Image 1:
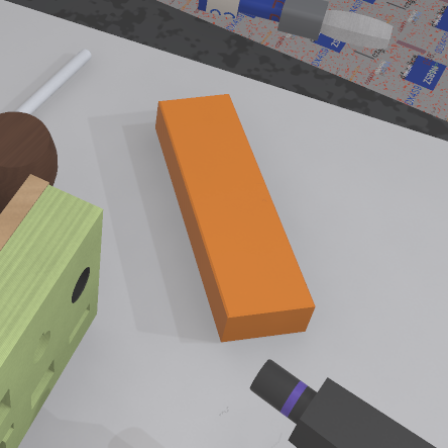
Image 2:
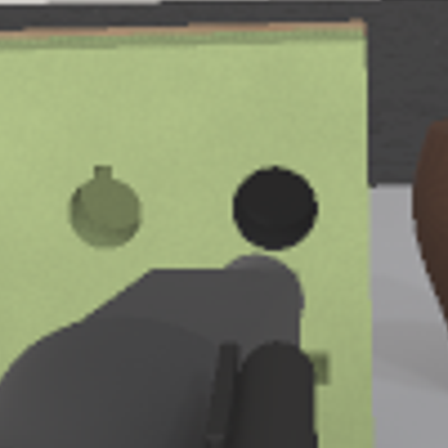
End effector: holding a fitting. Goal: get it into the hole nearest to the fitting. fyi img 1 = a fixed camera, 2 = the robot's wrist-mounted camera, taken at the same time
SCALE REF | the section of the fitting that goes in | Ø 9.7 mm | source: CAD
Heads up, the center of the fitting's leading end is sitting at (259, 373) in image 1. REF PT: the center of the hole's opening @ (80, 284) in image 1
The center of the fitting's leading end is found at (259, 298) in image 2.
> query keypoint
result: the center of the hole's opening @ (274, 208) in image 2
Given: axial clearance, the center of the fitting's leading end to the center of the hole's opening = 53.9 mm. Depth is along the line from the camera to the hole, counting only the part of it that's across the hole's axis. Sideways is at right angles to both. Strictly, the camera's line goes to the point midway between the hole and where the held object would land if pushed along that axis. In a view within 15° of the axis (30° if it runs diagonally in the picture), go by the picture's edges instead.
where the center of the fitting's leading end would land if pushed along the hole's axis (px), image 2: (269, 201)
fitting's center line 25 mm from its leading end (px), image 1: (346, 437)
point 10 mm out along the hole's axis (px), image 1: (111, 300)
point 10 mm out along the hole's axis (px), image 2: (273, 223)
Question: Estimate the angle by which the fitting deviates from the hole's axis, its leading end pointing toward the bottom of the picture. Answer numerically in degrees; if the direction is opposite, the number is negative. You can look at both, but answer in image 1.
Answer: -10.4
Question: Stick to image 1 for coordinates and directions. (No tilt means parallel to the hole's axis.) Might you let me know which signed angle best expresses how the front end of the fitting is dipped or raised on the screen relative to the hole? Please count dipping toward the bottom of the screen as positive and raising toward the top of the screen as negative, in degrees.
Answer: -10.4°
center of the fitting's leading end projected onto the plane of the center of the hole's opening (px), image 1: (79, 284)
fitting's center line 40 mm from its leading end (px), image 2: (156, 422)
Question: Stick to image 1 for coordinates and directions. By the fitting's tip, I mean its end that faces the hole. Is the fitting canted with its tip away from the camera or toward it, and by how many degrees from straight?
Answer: Tip away from the camera, 4.0°
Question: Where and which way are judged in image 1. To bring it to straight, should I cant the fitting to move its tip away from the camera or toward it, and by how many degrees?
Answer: Tip toward the camera, 4.0°
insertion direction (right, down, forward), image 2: [0.02, -0.20, 0.98]
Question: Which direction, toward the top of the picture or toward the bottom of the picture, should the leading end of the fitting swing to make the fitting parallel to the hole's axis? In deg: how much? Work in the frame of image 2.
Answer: down, 1.8 deg
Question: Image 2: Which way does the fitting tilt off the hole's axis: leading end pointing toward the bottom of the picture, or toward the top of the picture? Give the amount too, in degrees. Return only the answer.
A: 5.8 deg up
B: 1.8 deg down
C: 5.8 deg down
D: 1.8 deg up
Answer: D
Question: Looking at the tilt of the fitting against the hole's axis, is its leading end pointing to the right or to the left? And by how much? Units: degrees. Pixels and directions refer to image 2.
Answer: right, 11.0 deg
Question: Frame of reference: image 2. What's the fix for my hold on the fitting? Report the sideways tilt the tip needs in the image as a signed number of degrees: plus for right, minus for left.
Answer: -11.0°
